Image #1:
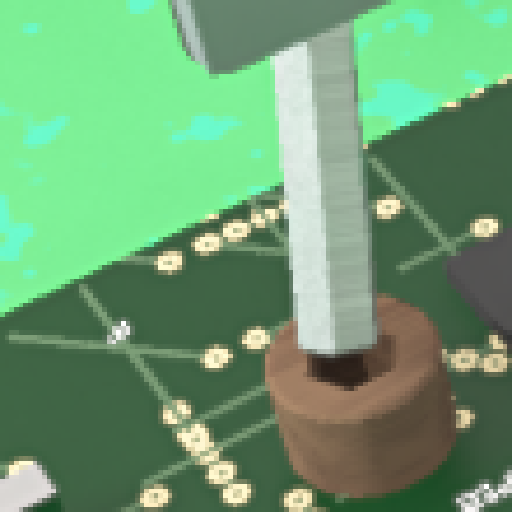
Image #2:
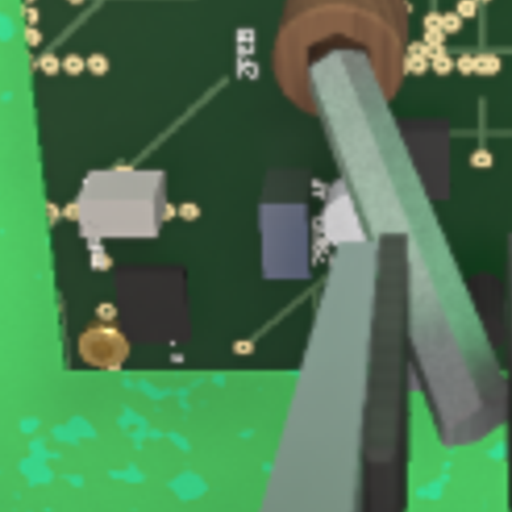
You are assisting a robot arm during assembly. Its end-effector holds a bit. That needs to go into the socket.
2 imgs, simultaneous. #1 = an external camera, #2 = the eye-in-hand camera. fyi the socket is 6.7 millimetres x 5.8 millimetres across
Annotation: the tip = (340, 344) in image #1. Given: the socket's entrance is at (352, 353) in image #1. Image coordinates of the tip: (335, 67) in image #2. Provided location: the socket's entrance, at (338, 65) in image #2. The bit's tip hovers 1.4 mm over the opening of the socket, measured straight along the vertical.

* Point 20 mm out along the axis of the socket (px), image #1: (299, 148)
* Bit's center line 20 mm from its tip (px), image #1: (315, 70)
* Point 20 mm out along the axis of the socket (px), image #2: (313, 218)
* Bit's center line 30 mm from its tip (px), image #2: (461, 381)
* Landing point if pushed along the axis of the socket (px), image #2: (337, 58)
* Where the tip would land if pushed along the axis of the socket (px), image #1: (343, 358)
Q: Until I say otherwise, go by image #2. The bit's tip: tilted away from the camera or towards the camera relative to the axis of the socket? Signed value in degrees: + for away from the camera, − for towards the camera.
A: -14
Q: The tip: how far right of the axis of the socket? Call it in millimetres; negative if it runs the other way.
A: 0
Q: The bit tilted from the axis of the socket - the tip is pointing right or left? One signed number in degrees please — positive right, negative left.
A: -26
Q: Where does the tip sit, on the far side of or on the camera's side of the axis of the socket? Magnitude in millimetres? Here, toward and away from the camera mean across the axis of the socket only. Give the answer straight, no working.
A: Camera's side, 1 mm
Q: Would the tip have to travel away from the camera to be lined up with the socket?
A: Yes
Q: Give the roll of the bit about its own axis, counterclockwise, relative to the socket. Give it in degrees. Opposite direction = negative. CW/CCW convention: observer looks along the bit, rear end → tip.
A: 0
